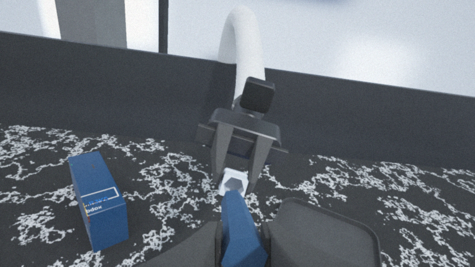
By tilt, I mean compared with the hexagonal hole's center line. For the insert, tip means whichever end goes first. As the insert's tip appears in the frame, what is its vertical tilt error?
Tip tilted down
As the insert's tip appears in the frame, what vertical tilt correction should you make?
Tip tilted up
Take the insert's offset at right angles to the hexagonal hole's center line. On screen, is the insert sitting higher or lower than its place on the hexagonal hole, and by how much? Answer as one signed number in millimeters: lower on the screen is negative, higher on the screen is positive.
-5 mm
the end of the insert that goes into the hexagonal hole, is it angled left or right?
left
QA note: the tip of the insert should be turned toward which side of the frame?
Right
